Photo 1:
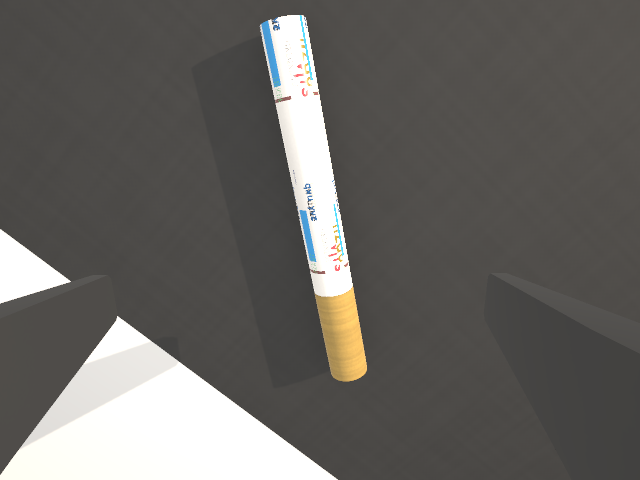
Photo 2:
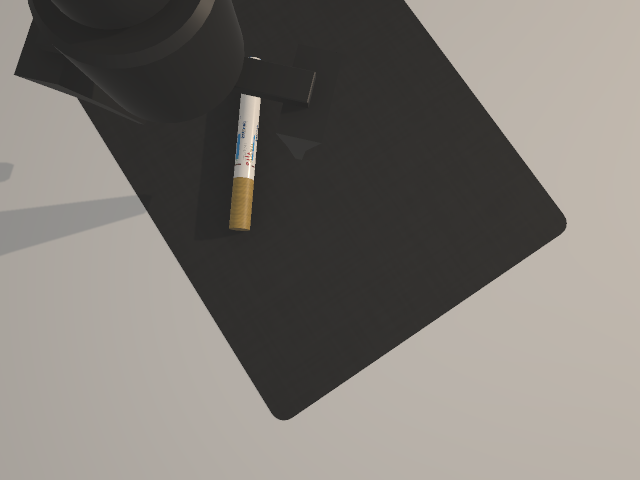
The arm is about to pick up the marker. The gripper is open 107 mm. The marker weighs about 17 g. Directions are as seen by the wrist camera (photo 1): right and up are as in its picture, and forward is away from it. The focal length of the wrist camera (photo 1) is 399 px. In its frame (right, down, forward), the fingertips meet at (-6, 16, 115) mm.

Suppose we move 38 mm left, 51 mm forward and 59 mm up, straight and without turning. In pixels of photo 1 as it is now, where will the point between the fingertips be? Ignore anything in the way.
(214, 136)

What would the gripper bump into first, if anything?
The table
